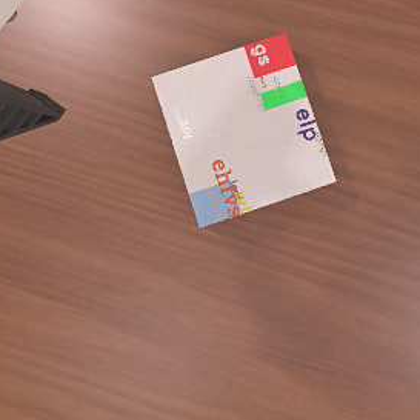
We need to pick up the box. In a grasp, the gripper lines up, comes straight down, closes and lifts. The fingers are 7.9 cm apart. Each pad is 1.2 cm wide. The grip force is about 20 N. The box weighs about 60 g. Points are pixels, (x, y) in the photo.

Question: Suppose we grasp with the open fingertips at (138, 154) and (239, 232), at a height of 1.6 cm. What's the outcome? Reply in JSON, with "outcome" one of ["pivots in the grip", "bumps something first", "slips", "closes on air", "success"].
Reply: {"outcome": "slips"}
